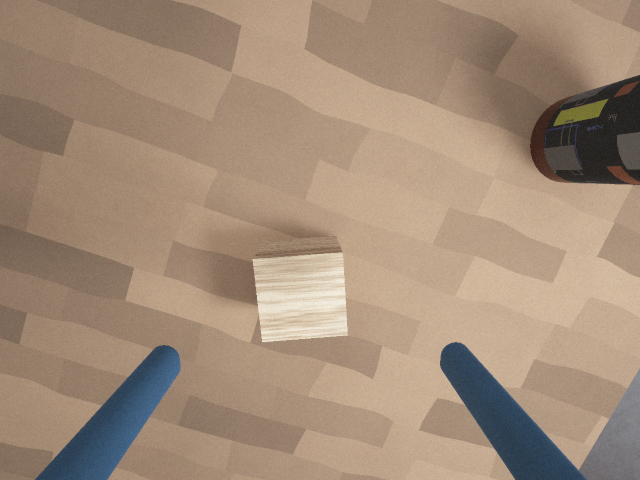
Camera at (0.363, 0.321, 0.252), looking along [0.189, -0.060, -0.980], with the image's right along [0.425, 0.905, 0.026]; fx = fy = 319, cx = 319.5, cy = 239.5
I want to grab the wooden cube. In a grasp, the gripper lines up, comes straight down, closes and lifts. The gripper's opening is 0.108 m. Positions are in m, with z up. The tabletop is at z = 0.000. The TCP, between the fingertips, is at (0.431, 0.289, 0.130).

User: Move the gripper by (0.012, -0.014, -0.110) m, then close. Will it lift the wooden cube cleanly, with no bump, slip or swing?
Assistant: Yes.

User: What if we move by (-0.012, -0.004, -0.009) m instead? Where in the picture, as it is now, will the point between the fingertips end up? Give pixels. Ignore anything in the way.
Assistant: (291, 328)

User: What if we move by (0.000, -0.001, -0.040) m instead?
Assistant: (310, 317)

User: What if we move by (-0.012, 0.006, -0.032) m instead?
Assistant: (312, 299)

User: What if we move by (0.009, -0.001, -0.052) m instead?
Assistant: (316, 322)

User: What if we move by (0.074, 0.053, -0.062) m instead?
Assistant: (435, 366)

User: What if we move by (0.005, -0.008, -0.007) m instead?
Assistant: (300, 365)

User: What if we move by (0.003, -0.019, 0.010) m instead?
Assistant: (270, 397)
